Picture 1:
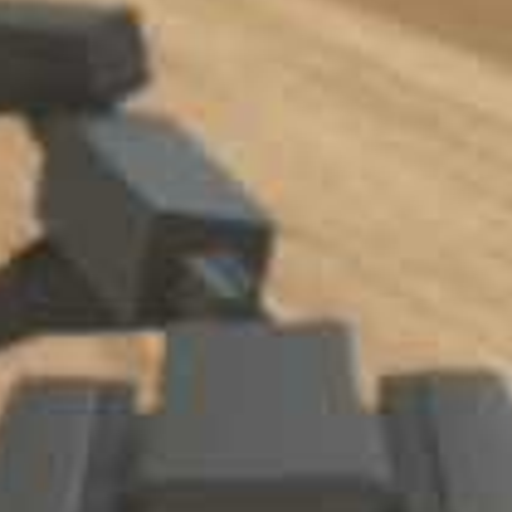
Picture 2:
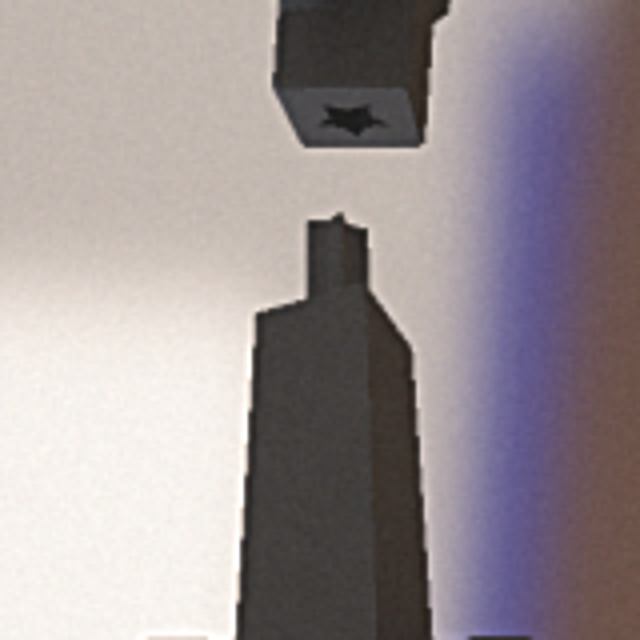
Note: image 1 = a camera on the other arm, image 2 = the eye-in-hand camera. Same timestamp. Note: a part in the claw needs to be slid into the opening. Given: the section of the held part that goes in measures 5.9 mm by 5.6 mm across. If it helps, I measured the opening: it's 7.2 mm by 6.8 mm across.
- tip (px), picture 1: (242, 318)
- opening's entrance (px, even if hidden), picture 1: (258, 397)
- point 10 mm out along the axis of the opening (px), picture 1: (257, 330)
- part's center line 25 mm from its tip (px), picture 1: (162, 230)
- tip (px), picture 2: (335, 231)
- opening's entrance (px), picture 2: (351, 119)
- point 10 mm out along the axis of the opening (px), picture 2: (344, 224)
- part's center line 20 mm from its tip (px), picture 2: (336, 420)
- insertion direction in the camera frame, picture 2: [0.07, -1.00, 0.04]
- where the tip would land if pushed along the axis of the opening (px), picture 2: (343, 114)
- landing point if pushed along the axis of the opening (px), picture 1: (243, 390)
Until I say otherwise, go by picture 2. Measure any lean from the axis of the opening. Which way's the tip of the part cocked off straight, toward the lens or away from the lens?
Away
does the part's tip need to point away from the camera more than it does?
no
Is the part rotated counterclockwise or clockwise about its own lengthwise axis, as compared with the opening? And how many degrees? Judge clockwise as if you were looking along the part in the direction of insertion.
14.6° counterclockwise
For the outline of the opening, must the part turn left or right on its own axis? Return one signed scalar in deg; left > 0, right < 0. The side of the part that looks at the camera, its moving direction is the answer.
-14.6
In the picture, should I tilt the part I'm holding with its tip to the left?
No
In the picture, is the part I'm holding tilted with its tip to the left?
Yes
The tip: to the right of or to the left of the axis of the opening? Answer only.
left
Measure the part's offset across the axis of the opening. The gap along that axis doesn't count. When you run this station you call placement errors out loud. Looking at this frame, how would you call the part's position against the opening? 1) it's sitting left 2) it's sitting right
1
